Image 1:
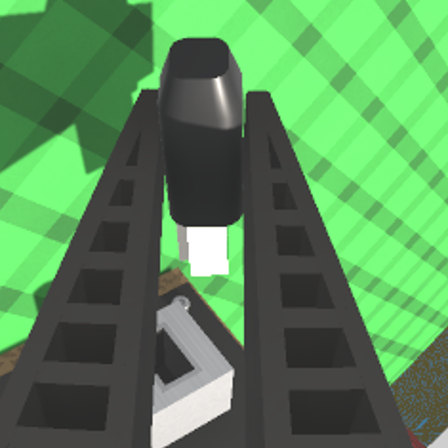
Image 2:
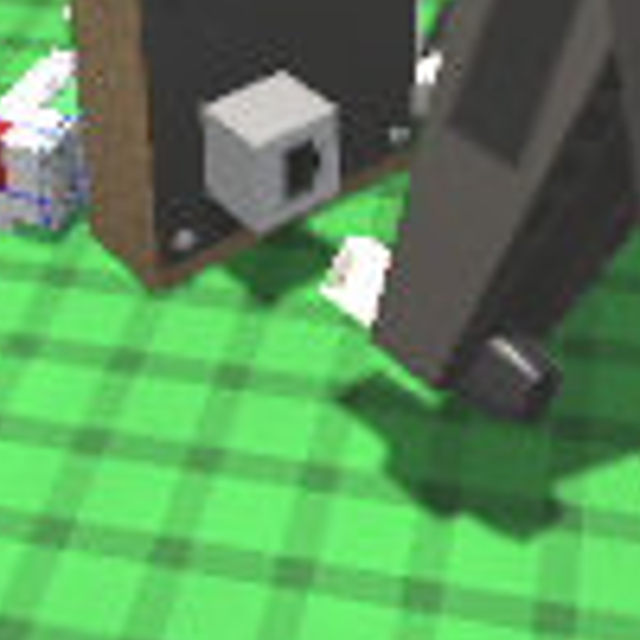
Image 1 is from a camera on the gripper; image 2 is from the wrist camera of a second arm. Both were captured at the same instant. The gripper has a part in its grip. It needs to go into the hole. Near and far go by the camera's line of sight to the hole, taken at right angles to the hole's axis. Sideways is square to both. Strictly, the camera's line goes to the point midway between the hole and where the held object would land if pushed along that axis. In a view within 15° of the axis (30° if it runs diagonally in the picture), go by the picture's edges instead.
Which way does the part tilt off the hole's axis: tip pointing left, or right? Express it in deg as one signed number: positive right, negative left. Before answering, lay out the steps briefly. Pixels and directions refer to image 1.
Tip at [209, 250]
30 mm back along its center line: [203, 136]
If it were straight, that would be at [213, 131]
The difference has a component of 10.5 px left
At about 6.27 px/mm, that's 10.5 / 6.27 = 1.7 mm
Its rear end leans asin(1.7 / 30) = 3° that way, so its tip points right
So: 3

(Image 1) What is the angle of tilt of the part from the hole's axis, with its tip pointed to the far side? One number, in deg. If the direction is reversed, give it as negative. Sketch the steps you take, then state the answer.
If it were straight, the part would be seen about 39° from end-on
It's seen about 37° from end-on
Its rear end leans 39 - 37 = 2° to the near side, so its tip points to the far side
So: 2

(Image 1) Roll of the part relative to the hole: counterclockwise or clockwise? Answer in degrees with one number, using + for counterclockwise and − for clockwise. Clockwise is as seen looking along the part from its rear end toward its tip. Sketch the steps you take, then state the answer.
Across its tip, its midline runs from [186, 250] to [233, 250]
Matched to the hole, that would run from [190, 261] to [229, 239]
So it's rolled about 35° clockwise
So: -35

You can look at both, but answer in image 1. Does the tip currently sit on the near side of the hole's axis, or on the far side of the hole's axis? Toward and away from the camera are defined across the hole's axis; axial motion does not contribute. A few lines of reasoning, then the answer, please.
Image 1: tip at [209, 250], hole at [164, 356]
Image 2: tip at [344, 264], hole at [297, 171]
Let g be the gap along the axis, d the offset away from image 1's camera, and s the offset to the right in image 1
s ≈ 9.0 mm
In image 1 it looks 19.3 mm out along the axis: 0.53 g + 0.85 d - 0.04 s = 19.3
In image 2 it looks 16.8 mm out along the axis: 0.77 g + 0.19 d - 0.61 s = 16.8
Solving: g = 27.5 mm, d = 6.0 mm
So: Far side

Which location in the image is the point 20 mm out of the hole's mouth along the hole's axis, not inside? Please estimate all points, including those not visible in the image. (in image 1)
[161, 300]

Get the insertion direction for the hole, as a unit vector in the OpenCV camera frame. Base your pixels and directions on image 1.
[-0.03, 0.72, 0.69]

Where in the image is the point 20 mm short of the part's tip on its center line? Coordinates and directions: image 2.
[423, 318]

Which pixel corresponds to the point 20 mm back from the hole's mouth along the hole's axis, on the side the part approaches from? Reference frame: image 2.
[363, 220]

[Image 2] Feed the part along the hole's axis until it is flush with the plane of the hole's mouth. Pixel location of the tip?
[253, 194]

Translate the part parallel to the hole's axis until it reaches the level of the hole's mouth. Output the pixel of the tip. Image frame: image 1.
[207, 331]
